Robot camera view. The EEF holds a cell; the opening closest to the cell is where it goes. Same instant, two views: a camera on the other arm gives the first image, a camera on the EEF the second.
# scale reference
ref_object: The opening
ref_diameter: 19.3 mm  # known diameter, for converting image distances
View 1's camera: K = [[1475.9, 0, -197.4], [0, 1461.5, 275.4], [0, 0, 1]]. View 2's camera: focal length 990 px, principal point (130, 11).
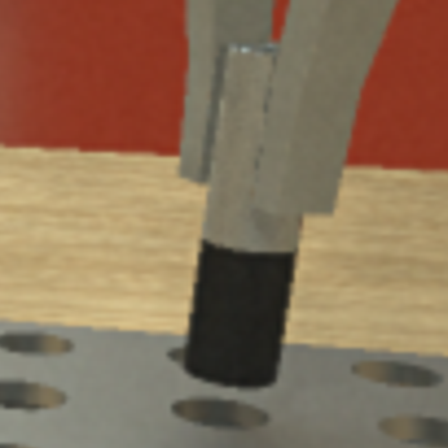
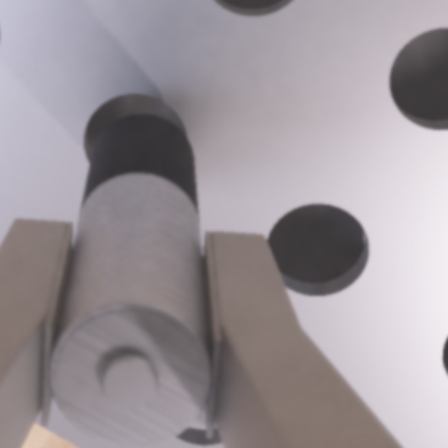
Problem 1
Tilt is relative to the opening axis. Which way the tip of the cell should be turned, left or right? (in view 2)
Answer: It should be turned to the right.
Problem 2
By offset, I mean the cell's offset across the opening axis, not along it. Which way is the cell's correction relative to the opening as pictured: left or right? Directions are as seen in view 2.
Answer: Left
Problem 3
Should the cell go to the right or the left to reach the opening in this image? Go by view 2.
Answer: The left
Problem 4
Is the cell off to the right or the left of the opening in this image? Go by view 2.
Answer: The right
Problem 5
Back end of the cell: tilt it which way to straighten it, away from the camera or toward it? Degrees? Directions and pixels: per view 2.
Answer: Away from the camera, 2°
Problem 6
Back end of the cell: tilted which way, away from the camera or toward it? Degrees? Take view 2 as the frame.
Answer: Toward the camera, 2°
